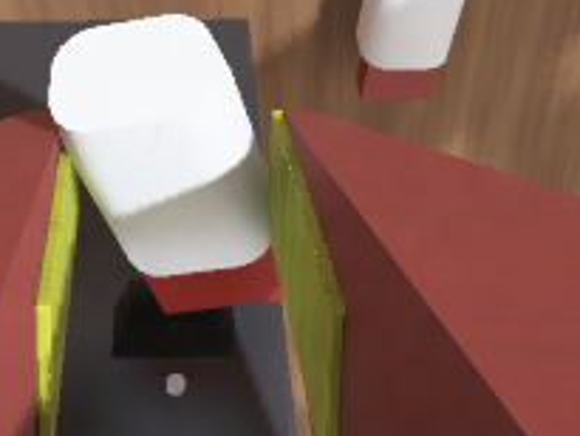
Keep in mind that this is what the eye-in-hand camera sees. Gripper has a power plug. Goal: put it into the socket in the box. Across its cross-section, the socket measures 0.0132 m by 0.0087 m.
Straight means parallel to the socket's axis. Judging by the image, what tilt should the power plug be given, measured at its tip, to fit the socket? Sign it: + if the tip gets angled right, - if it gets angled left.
-15°
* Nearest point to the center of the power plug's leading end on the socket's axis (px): (174, 291)
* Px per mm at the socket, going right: 9.2
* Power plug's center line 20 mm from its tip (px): (177, 172)
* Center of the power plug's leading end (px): (223, 269)
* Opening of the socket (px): (173, 317)
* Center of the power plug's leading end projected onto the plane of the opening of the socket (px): (220, 295)
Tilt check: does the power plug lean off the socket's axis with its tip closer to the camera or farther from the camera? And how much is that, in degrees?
3° farther
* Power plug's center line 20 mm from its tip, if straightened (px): (235, 165)
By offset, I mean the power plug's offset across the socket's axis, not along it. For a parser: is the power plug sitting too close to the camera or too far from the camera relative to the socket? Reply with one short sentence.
It is too far from the camera.
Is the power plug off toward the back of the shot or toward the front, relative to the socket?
Toward the back
